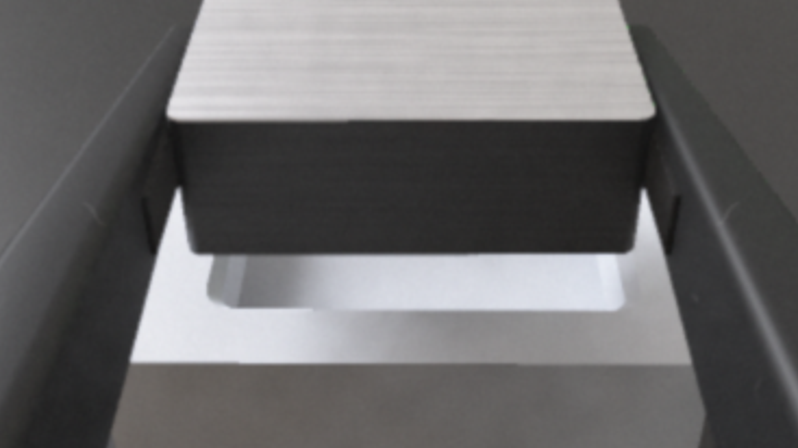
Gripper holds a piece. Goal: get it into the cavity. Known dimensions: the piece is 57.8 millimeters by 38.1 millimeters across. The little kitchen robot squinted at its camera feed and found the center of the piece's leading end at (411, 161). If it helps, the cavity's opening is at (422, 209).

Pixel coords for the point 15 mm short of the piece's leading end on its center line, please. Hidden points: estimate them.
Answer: (410, 75)
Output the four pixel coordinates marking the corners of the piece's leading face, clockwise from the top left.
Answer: (229, 85), (593, 84), (637, 255), (185, 256)
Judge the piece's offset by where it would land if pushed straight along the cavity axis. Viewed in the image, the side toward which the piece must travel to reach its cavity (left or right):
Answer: Right
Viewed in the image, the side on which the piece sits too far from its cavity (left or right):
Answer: Left
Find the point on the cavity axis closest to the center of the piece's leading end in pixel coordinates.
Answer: (423, 126)
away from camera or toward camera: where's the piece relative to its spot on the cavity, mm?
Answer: toward camera, 8.4 mm
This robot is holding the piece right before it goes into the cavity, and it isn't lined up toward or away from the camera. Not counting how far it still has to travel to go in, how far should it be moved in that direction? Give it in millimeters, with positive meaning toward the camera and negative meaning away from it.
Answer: -8.4 mm
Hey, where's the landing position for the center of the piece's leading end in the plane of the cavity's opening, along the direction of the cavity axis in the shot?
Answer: (411, 245)
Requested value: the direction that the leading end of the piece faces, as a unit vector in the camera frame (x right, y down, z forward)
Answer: [0.00, 0.85, 0.53]
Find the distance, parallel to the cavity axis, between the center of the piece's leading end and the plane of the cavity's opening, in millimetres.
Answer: 16.1 mm
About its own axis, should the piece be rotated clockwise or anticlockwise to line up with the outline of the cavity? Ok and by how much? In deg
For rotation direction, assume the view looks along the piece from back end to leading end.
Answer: 0 degrees
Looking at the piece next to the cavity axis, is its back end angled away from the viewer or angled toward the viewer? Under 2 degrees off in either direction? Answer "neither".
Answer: neither
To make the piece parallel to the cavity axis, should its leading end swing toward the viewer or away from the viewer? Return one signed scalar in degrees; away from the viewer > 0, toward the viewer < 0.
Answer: -1
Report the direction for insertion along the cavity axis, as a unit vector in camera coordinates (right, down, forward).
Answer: [0.00, 0.86, 0.51]
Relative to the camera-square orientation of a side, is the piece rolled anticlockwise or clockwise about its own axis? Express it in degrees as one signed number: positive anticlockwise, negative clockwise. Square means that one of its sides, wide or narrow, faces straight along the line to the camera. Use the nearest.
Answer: 0
